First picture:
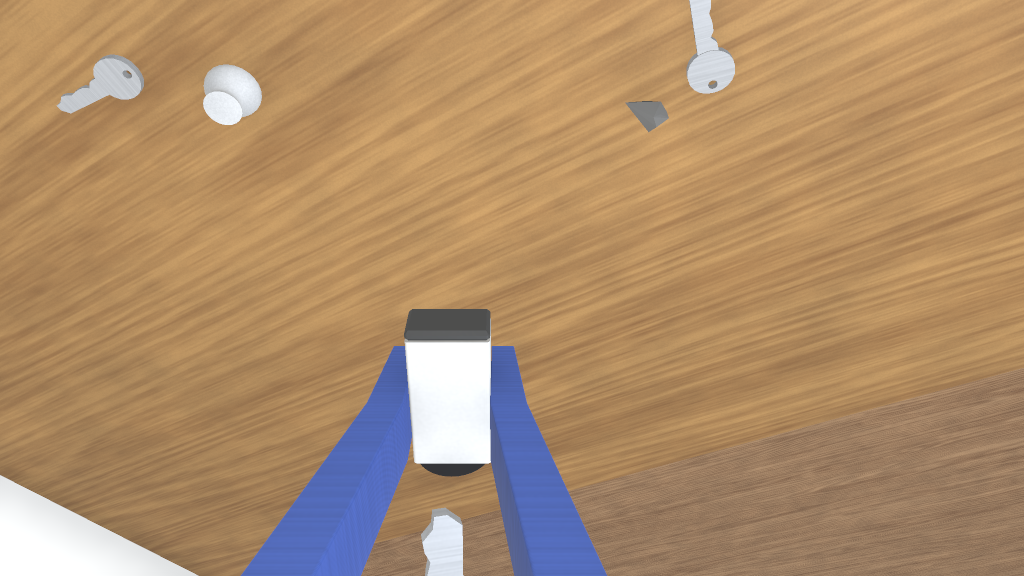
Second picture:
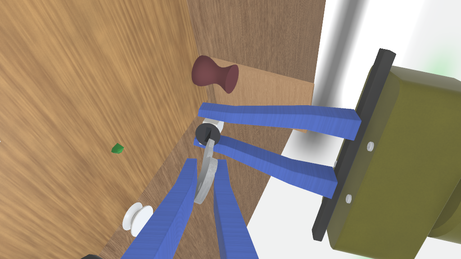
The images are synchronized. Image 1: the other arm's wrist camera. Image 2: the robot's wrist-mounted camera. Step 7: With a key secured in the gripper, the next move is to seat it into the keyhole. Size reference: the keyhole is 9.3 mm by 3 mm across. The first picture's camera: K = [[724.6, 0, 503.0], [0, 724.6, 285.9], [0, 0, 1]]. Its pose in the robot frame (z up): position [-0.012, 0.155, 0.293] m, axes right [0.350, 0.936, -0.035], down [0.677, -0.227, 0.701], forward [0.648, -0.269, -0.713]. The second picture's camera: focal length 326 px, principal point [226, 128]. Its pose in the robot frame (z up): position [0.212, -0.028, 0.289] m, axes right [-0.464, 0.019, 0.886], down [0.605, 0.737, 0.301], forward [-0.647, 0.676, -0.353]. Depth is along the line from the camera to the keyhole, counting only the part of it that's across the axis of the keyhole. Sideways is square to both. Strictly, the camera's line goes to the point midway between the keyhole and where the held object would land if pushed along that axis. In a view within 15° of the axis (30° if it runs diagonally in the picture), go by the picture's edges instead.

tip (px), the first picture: [439, 512]
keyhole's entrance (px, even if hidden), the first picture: [453, 449]
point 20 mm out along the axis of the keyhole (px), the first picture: [457, 522]
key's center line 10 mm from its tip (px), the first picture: [440, 553]
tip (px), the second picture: [210, 141]
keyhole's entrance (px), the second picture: [207, 134]
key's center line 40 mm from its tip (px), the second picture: [204, 184]
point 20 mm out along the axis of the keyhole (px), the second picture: [198, 150]
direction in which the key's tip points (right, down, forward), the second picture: [0.02, -0.41, 0.91]
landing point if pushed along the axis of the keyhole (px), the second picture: [215, 131]
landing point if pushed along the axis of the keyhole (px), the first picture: [436, 464]
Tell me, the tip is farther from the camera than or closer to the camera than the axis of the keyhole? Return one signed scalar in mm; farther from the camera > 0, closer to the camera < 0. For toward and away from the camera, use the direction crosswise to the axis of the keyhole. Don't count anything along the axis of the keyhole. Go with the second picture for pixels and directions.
-4
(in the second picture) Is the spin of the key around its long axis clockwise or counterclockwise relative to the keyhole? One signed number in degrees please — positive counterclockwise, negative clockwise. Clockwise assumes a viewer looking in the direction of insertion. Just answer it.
-14
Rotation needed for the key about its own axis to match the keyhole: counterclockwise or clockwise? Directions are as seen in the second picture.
counterclockwise
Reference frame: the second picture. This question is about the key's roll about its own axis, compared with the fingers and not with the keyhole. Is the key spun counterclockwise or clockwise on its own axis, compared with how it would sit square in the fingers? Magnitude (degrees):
clockwise, 23°
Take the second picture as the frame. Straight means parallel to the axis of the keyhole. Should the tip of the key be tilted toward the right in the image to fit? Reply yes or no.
yes
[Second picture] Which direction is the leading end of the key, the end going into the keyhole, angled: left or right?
left
